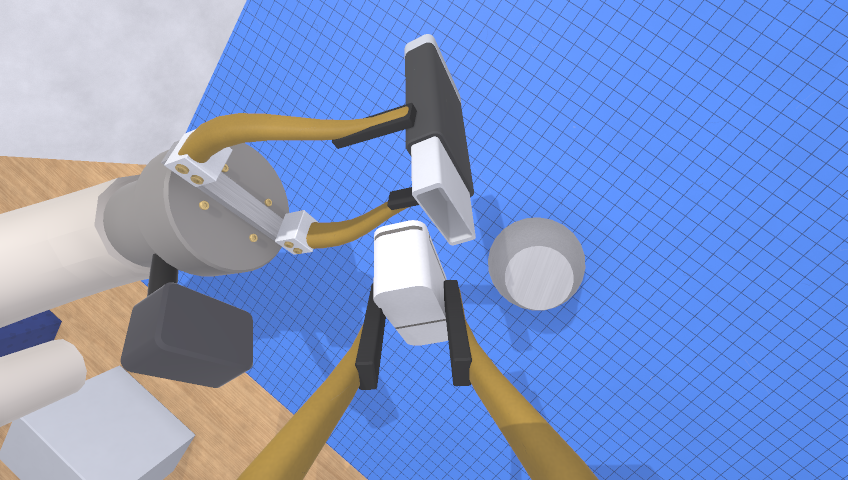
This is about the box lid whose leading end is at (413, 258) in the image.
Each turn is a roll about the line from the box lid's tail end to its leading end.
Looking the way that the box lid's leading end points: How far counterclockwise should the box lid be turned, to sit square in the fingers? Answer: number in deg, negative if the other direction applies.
-12.3
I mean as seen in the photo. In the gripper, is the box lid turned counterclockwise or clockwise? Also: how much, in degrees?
Counterclockwise, 12.3°
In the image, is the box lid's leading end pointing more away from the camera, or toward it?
Away
